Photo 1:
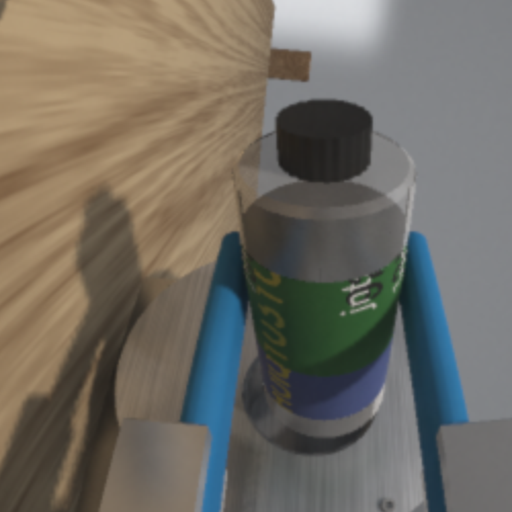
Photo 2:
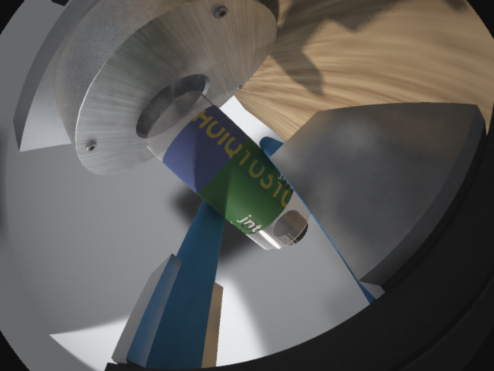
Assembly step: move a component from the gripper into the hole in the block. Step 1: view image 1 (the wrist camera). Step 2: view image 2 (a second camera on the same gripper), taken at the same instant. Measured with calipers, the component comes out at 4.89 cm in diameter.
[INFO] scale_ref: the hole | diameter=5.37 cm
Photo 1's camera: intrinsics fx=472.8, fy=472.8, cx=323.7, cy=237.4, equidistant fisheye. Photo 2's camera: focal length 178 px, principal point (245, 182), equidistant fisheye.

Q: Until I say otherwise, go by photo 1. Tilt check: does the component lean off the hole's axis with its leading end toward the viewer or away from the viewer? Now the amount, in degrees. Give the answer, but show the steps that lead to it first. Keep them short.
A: If it were straight, the component would be seen about 29° from end-on
It's seen about 33° from end-on
Its rear end leans 33 - 29 = 4° away from the viewer, so its leading end points toward the viewer
Final answer: Toward, 4 deg
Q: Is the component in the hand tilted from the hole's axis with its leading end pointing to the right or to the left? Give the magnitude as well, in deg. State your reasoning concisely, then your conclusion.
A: Leading end at (324, 388)
50 mm back along its center line: (324, 307)
If it were straight, that would be at (341, 317)
The difference has a component of 19.2 px to the left
At about 2.99 px/mm, that's 19.2 / 2.99 = 6.4 mm
Its rear end leans asin(6.4 / 50) = 7° that way, so its leading end points to the right
Final answer: Right, 7 deg
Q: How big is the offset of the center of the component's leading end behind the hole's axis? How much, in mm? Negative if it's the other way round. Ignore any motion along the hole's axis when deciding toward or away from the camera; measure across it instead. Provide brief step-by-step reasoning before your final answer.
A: Photo 1: leading end at (324, 388), hole at (310, 392)
Photo 2: leading end at (172, 118), hole at (174, 108)
Let g be the gap along the axis, d the offset away from photo 1's camera, and s the offset to the right in photo 1
s ≈ 5.1 mm
In photo 1 it looks 3.0 mm out along the axis: 0.47 g + 0.88 d - 0.02 s = 3.0
In photo 2 it looks 4.6 mm out along the axis: 0.92 g + 0.39 d + 0.02 s = 4.6
Solving: g = 4.4 mm, d = 1.2 mm
Final answer: 1.2
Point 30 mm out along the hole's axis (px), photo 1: (318, 355)
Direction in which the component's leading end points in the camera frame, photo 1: [0.00, 0.78, 0.63]
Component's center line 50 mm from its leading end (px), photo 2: (228, 170)
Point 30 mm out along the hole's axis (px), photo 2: (202, 142)
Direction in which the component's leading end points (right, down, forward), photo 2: [-0.71, -0.66, -0.23]
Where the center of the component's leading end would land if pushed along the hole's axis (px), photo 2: (168, 113)
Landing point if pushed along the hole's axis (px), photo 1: (322, 393)
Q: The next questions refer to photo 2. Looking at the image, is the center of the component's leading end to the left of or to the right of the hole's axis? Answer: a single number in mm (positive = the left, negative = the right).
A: 5.0
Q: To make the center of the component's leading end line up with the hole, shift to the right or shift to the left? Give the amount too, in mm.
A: Right, 5.0 mm
